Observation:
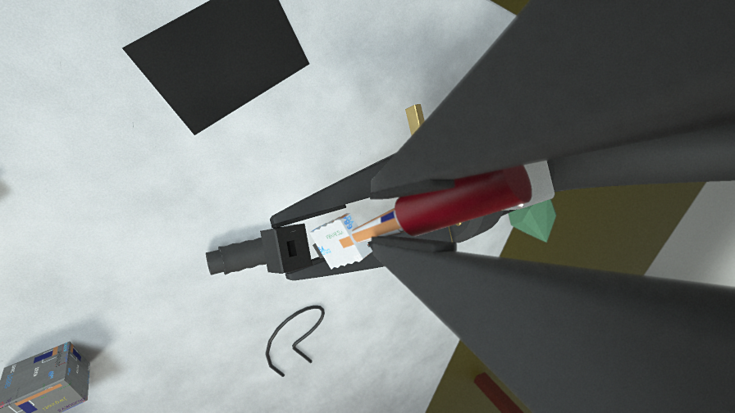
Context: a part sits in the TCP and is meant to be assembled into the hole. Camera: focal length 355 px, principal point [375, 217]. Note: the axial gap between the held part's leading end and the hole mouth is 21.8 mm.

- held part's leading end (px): [318, 249]
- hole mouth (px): [291, 248]
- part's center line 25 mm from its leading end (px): [353, 237]
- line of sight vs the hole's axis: 26 degrees
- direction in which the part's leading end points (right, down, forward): [-0.60, 0.25, 0.76]
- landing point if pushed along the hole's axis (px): [294, 250]
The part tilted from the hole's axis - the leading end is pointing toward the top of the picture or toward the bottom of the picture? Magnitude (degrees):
10 degrees down
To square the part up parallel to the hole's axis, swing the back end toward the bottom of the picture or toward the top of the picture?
down
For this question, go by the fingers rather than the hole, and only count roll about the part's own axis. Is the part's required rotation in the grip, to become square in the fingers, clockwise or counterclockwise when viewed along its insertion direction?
Clockwise
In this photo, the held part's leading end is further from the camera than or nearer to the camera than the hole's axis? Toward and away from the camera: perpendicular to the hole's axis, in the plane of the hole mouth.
further
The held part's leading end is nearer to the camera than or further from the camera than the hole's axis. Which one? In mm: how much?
1 mm further
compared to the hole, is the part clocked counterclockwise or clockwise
counterclockwise
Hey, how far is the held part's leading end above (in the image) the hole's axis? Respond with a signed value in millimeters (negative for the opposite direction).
-1
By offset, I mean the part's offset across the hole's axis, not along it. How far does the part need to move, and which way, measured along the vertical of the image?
1 mm toward the top
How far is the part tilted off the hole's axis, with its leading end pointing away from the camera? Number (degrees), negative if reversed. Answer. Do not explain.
1
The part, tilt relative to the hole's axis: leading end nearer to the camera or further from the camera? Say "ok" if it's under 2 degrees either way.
ok
